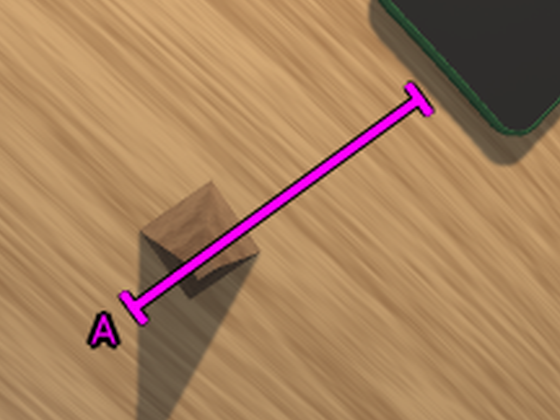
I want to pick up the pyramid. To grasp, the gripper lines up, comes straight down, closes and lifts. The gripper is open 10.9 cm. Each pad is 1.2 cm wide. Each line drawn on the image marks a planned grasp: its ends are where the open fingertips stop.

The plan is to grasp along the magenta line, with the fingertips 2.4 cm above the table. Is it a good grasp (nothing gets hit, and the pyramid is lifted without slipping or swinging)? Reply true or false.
true
